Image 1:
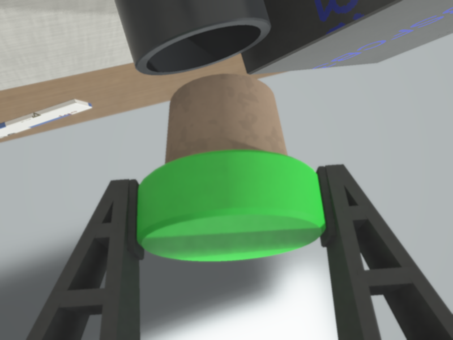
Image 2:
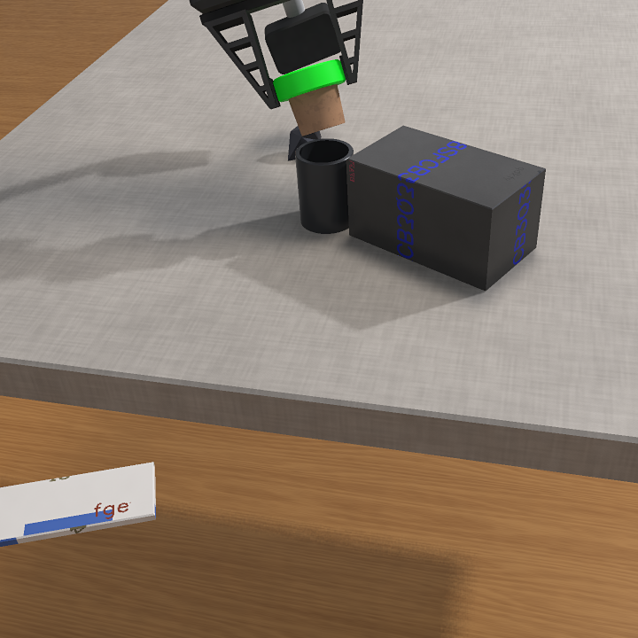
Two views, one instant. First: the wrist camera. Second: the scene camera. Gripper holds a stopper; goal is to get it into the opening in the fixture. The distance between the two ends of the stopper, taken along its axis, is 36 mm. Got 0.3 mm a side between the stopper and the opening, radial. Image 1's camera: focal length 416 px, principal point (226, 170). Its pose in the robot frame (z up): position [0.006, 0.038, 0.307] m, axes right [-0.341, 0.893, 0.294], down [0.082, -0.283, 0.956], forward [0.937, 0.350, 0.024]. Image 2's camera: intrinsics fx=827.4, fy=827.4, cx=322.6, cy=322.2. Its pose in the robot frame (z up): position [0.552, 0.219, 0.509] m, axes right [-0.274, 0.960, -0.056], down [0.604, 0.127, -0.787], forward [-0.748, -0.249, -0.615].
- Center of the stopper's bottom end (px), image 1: (222, 106)
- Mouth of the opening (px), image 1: (204, 50)
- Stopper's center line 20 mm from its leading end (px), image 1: (227, 176)
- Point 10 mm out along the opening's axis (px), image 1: (215, 88)
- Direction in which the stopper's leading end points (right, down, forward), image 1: [-0.06, -0.91, 0.40]
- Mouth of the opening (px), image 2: (324, 151)
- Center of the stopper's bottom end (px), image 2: (323, 129)
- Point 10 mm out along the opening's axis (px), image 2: (323, 136)
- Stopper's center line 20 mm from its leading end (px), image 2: (313, 96)
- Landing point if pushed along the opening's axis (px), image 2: (324, 151)
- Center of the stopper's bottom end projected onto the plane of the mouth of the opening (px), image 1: (205, 51)

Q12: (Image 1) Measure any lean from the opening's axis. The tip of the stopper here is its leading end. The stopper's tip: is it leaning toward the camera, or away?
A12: away

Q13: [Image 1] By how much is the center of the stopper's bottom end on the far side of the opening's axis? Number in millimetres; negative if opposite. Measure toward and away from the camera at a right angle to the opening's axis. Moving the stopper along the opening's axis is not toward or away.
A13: 1.1

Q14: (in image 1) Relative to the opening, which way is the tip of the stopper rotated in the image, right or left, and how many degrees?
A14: Right, 11 degrees

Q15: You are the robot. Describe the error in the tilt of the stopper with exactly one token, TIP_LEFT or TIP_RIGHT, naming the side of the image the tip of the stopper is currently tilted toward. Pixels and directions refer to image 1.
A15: TIP_RIGHT

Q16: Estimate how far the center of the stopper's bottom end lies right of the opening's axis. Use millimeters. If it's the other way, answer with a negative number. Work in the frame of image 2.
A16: 0.5
